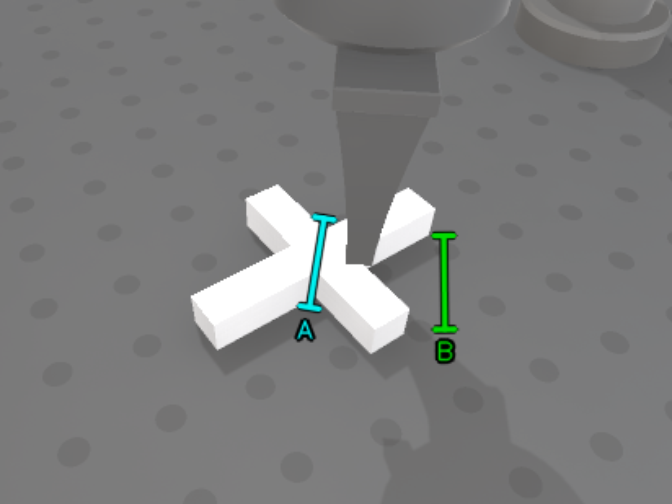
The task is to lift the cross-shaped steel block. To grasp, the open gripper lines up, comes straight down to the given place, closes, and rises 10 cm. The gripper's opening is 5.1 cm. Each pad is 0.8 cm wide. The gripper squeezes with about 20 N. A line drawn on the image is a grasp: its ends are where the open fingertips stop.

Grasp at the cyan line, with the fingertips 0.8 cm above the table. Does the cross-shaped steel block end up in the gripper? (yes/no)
yes
